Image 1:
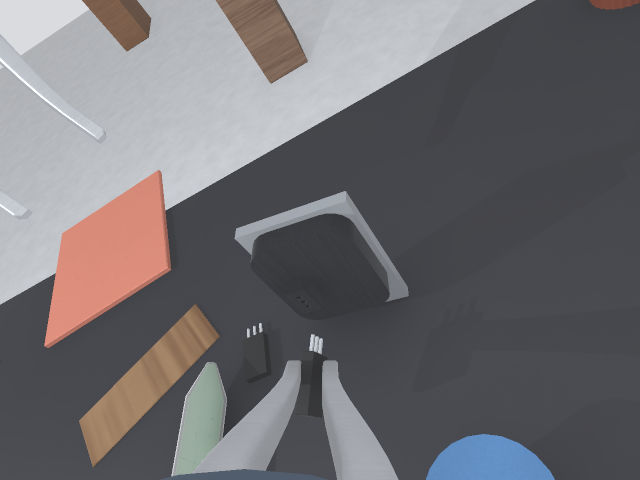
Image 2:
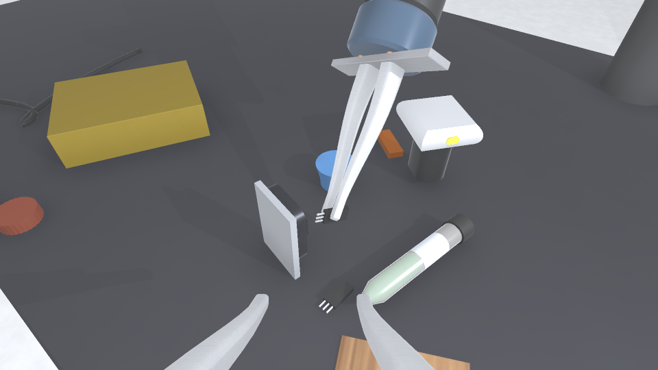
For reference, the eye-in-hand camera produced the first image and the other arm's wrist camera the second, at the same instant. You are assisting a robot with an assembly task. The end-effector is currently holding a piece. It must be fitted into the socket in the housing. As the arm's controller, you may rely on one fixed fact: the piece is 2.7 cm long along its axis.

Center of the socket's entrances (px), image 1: (303, 302)
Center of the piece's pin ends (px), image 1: (317, 336)
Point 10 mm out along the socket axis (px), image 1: (302, 325)
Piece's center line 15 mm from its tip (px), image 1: (312, 378)
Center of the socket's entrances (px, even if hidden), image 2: (304, 223)
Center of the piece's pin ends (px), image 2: (316, 218)
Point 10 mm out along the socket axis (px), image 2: (315, 217)
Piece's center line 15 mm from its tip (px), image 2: (333, 214)
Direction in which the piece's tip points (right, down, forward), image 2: [-0.88, 0.13, -0.45]
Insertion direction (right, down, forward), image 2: [-0.79, 0.42, -0.45]
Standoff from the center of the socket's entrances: 12.6 mm
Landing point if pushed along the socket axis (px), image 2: (302, 225)
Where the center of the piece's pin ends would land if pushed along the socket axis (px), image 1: (317, 307)
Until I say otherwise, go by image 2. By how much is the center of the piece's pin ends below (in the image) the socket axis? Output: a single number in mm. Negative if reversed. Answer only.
+0.5
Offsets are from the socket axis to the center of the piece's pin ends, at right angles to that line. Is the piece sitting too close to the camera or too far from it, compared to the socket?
Too far
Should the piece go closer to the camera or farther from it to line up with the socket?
Closer
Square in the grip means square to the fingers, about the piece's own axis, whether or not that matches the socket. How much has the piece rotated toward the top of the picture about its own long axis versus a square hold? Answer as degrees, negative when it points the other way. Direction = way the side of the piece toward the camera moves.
-24
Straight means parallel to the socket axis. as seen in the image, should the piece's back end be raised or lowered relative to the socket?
it should be raised.
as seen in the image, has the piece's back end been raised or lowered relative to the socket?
it's been lowered.
